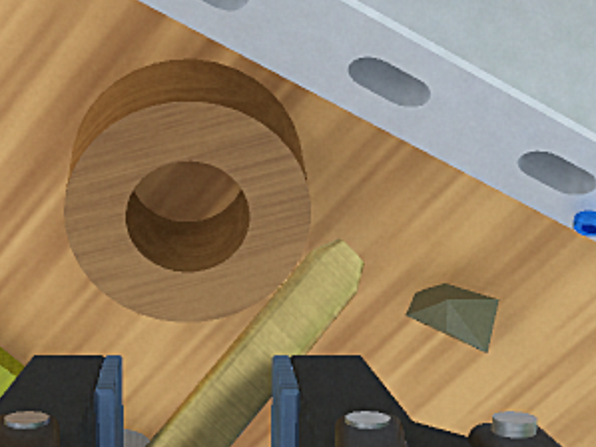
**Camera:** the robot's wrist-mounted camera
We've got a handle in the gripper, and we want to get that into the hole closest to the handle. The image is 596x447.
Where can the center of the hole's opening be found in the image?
(389, 82)
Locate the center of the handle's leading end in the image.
(350, 252)
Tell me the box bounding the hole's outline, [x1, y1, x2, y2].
[347, 57, 431, 106]
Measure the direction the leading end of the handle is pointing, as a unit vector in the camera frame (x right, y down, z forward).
[0.62, -0.74, 0.27]
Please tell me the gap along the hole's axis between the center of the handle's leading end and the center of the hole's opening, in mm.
31.1 mm
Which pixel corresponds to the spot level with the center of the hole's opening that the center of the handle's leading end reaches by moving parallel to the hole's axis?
(401, 70)
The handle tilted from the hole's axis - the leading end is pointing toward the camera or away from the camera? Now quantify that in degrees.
toward, 0.6°
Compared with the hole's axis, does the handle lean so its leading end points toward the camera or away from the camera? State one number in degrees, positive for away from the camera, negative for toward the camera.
-0.6
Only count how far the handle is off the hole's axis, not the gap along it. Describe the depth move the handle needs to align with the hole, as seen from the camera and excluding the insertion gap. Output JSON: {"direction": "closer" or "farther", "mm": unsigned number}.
{"direction": "farther", "mm": 3.7}
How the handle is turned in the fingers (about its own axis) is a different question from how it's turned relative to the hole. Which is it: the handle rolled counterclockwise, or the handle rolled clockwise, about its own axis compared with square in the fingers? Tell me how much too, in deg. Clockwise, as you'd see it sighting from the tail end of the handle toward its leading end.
clockwise, 25.3°
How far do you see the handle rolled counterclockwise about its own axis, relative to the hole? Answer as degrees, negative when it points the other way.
-1.7
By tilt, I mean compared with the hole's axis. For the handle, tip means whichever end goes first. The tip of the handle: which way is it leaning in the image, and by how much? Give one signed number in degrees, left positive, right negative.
-22.2°
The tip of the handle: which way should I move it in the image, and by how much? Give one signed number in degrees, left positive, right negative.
22.2°
